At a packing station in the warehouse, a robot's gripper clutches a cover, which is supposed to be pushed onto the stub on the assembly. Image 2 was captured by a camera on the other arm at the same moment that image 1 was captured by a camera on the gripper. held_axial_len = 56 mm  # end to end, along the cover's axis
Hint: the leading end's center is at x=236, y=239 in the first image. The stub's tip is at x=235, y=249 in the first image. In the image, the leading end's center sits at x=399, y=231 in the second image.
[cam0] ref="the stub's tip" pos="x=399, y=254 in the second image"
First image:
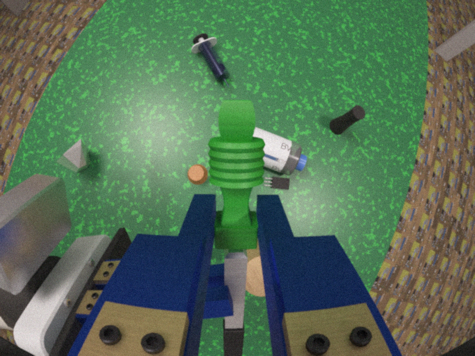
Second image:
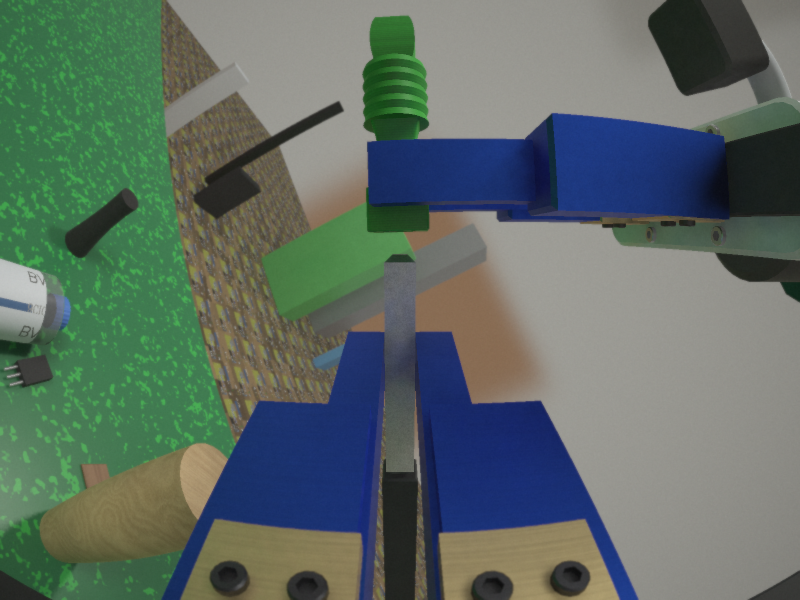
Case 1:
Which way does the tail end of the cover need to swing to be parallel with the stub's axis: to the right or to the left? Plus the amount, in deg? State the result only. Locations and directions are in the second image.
Right, 2°
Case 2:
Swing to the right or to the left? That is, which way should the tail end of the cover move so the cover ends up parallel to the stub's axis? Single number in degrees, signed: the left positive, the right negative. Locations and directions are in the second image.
-2
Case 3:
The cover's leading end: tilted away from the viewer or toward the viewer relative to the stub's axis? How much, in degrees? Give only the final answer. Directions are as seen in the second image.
Away, 1°
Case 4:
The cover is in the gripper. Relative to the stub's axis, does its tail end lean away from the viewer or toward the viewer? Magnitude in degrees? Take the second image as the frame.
Toward, 1°
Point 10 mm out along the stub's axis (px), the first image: x=236, y=231
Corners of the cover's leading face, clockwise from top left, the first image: x=217, y=230, x=254, y=230, x=257, y=249, x=214, y=249
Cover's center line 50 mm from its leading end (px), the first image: x=236, y=117
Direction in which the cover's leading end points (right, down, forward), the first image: [-0.01, 0.94, 0.34]
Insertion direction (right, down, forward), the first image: [-0.03, 0.93, 0.37]
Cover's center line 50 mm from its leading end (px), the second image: x=393, y=43
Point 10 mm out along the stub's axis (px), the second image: x=399, y=213
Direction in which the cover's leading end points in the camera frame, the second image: [0.03, 0.99, 0.15]
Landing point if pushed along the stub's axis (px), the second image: x=399, y=254
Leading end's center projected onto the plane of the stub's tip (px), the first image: x=235, y=249
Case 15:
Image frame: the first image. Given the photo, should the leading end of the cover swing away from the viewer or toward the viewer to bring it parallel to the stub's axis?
Away
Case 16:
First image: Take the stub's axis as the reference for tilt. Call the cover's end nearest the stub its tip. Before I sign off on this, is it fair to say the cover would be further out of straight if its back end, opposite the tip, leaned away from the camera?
Yes
